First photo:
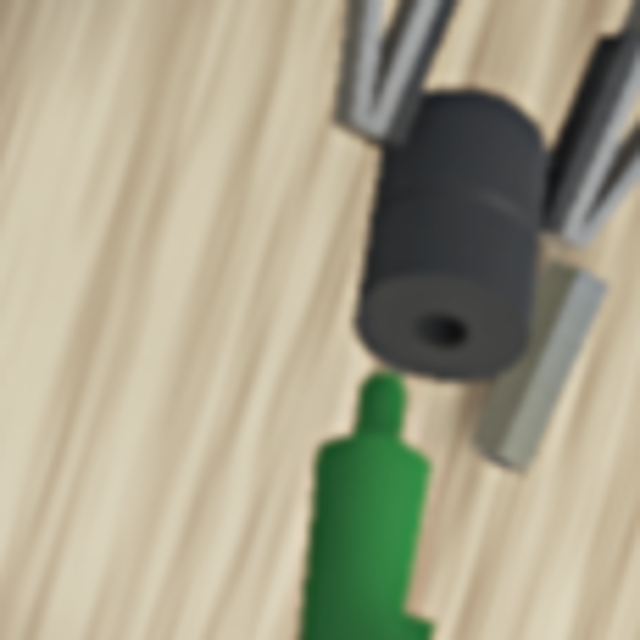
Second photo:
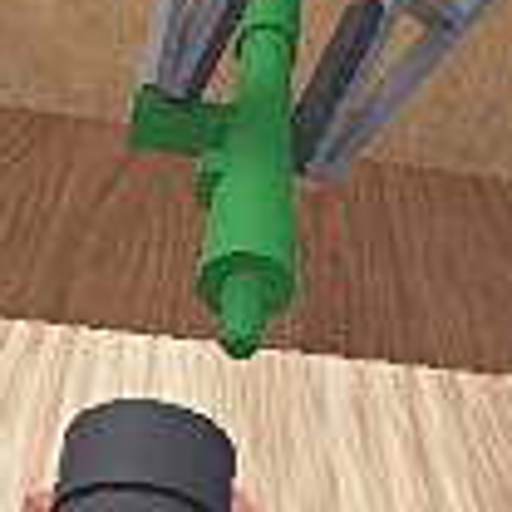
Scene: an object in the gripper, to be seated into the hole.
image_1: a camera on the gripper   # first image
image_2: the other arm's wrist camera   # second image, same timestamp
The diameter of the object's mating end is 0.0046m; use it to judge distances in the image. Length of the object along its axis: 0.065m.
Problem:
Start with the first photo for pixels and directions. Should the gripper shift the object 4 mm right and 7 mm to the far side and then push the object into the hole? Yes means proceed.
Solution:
Yes. It's already straight, so go ahead.
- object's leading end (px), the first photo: [385, 380]
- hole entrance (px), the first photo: [440, 332]
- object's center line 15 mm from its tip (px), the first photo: [363, 533]
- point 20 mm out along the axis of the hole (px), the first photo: [417, 515]
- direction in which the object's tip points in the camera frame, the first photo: [0.11, -0.91, 0.39]
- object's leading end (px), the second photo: [239, 348]
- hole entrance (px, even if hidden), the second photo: [150, 452]
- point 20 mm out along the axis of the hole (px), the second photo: [173, 300]
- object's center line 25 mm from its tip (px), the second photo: [255, 178]
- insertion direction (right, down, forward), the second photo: [-0.11, 0.84, -0.53]
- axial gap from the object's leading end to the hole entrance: 11 mm
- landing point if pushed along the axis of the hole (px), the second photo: [230, 438]
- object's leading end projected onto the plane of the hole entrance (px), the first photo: [399, 277]
